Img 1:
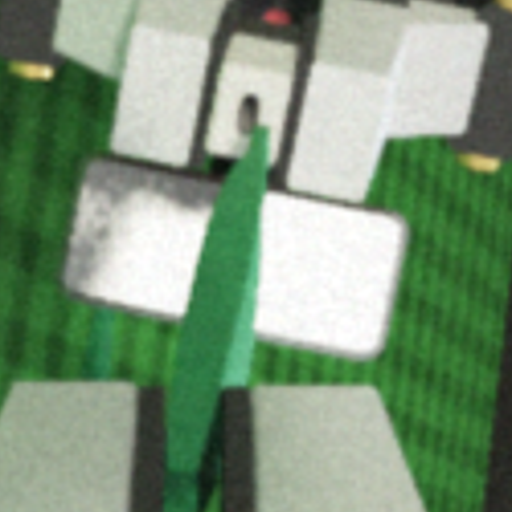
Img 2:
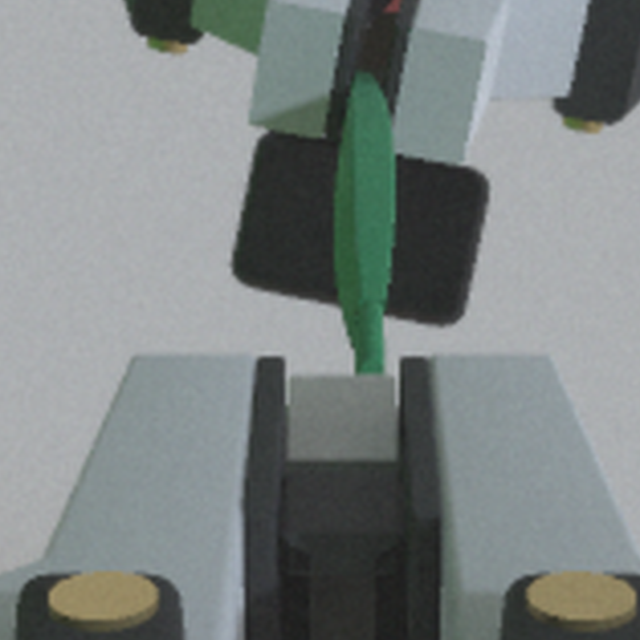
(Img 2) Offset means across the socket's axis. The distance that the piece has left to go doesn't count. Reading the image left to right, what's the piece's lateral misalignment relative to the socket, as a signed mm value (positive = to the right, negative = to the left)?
+1.7 mm
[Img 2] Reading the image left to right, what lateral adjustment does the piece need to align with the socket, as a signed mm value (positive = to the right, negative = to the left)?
-1.7 mm
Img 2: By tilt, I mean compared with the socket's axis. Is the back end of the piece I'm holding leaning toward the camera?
No.
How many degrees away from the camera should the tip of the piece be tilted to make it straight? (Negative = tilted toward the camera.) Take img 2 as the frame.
2°
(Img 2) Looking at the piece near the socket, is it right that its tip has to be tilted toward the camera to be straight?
No
